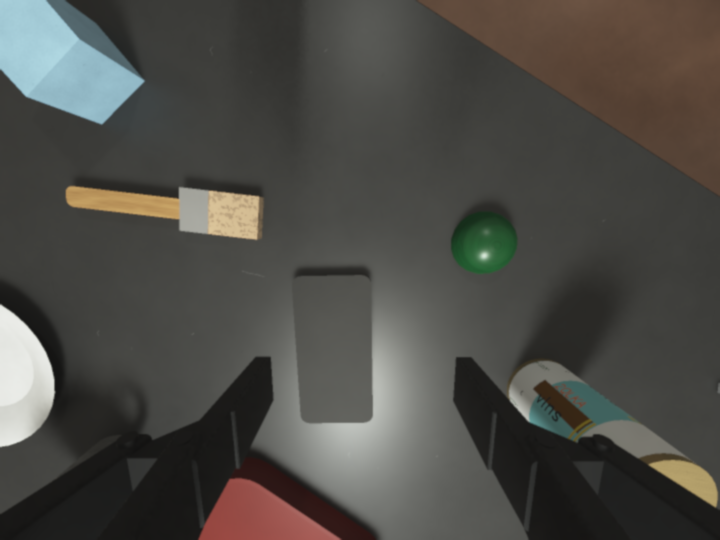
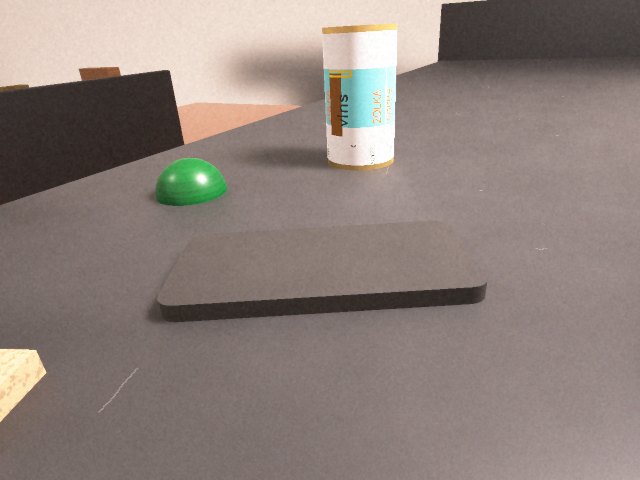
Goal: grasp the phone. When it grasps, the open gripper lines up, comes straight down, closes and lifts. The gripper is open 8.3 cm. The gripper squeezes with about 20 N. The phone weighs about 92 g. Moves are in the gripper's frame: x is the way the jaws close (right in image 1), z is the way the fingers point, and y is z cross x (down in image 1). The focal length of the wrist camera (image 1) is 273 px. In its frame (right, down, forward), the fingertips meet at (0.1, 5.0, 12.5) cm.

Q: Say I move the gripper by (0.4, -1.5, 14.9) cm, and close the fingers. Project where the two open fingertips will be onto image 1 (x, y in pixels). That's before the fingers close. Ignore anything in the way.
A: (325, 278) and (409, 278)

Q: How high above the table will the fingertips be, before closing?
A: 0.1 cm

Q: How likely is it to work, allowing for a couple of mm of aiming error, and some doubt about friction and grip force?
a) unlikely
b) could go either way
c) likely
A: a

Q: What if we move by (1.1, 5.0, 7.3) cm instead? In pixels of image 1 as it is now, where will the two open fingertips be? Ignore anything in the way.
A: (323, 383) and (433, 383)

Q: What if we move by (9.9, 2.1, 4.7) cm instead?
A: (452, 366) and (584, 367)

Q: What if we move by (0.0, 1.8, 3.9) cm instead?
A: (295, 369) and (431, 369)

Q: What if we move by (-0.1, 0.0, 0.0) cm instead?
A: (271, 378) and (452, 379)
